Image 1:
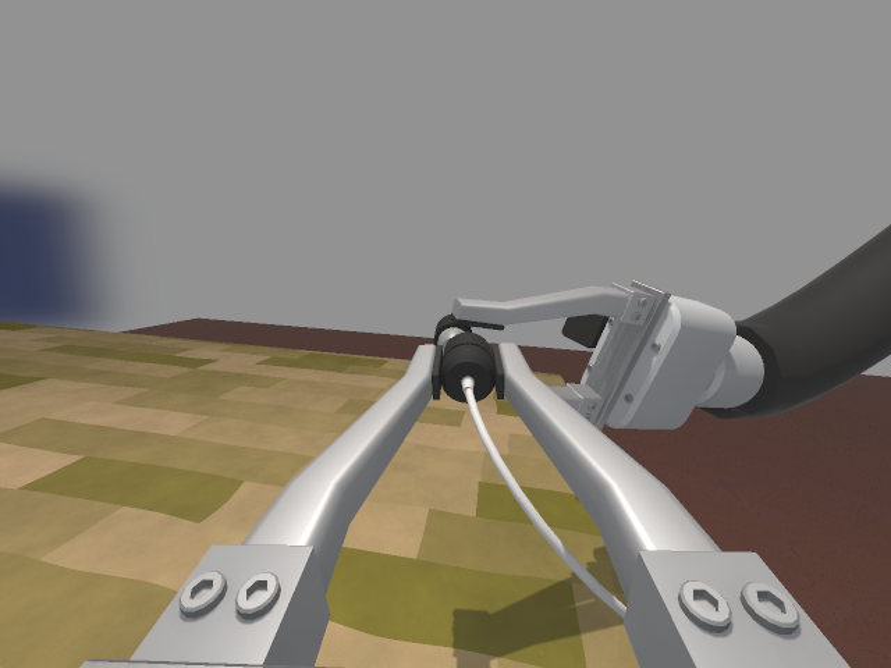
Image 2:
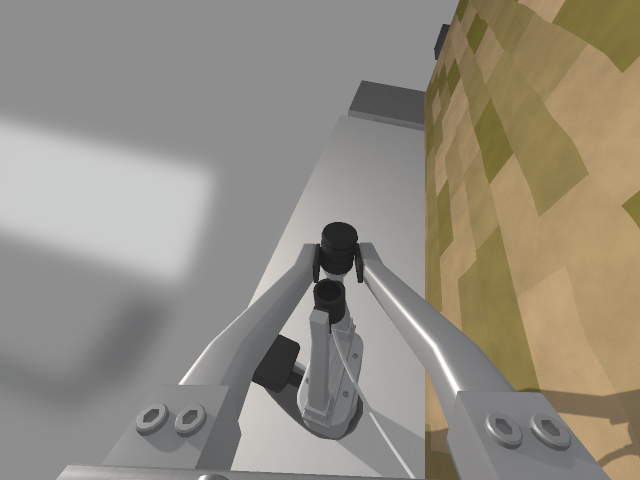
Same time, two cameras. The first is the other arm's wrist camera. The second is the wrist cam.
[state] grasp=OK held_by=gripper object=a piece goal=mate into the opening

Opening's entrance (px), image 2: [329, 290]
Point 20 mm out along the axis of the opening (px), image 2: [328, 268]
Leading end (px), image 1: [453, 349]

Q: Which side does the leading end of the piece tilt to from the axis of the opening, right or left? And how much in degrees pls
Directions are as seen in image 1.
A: 1.3° right
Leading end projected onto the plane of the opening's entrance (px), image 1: [452, 358]
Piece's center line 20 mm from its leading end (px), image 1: [453, 336]
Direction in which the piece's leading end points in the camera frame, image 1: [-0.02, 0.27, -0.96]
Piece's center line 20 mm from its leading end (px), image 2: [337, 249]
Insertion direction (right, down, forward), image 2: [0.06, 0.74, 0.67]

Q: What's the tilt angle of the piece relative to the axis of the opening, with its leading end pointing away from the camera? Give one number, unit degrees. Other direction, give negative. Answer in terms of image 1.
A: -5.7
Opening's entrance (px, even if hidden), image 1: [467, 354]
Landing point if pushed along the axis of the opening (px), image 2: [335, 283]
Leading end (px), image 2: [334, 273]
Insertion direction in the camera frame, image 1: [-0.05, 0.36, -0.93]

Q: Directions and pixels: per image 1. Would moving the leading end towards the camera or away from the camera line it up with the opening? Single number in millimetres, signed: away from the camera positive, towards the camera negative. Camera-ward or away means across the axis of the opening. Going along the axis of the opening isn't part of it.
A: -2.3

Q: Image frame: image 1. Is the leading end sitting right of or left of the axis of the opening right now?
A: Left
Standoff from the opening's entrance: 9.7 mm

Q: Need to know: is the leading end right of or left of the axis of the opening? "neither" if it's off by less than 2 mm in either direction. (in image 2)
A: Right

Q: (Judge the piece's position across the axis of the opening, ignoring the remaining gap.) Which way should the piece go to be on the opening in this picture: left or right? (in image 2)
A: left
